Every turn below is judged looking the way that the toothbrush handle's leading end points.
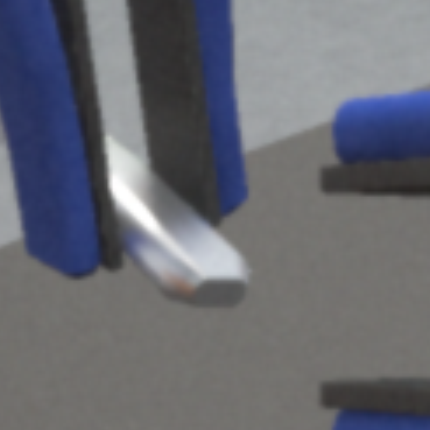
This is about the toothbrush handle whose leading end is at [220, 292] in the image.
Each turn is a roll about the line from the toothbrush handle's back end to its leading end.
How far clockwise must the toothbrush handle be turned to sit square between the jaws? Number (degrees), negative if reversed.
18
